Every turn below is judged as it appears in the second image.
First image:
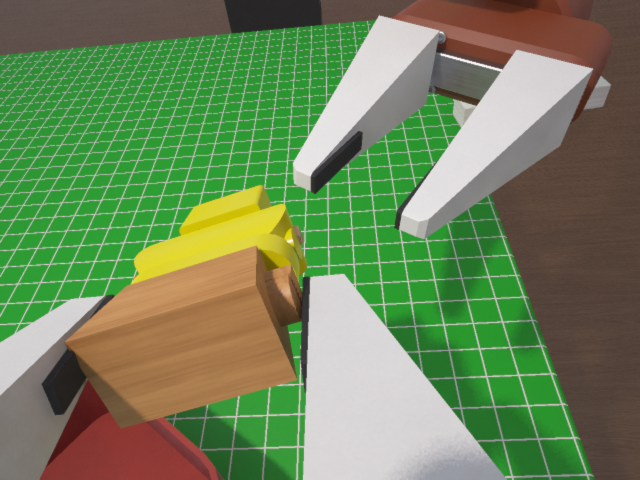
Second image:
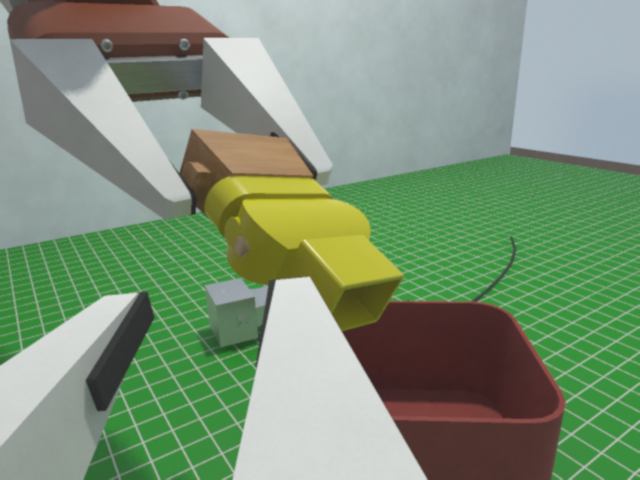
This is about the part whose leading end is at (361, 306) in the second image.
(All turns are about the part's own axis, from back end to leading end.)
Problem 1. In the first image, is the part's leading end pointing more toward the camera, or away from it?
away
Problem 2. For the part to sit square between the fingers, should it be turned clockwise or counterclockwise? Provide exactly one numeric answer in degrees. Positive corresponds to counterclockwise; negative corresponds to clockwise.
13
